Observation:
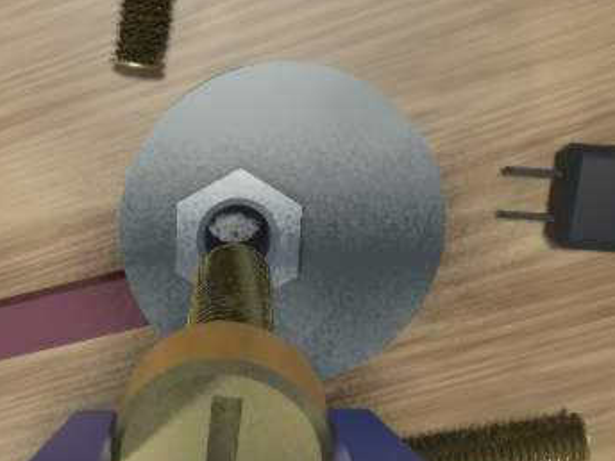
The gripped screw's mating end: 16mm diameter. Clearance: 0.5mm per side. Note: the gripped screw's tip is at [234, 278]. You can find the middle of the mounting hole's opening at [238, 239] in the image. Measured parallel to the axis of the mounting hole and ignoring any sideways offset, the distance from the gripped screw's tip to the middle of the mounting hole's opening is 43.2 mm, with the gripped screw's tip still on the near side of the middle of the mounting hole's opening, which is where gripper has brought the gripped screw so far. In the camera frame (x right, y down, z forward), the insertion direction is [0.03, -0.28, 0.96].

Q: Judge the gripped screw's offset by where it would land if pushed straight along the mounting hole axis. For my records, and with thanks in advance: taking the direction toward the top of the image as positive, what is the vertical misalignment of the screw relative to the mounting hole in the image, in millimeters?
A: -1.1 mm

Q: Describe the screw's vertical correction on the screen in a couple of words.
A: Move it up

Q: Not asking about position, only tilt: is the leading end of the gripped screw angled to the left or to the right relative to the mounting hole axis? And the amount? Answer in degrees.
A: Right, 3°

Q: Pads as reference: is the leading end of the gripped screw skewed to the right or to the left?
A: Right

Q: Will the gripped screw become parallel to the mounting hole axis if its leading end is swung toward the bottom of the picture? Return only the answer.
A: Yes

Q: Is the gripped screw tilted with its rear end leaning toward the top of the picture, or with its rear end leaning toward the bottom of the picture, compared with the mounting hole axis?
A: Down

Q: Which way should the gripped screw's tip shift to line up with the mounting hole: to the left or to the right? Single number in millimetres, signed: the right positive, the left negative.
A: 2.0

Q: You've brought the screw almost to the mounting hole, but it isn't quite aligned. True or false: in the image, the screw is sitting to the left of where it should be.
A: True

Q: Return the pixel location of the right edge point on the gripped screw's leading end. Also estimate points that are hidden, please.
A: [268, 279]

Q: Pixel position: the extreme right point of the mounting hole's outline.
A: [272, 239]

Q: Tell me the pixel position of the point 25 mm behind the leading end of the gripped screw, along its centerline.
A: [230, 320]

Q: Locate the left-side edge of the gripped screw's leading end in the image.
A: [199, 277]

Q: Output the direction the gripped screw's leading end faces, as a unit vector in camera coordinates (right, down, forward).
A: [0.07, -0.39, 0.92]

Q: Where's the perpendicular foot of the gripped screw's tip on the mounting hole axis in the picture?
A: [243, 273]

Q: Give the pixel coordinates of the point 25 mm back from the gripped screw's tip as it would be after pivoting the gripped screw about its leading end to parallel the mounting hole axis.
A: [237, 305]

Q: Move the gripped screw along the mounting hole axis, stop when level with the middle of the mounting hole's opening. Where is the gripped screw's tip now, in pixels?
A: [230, 244]
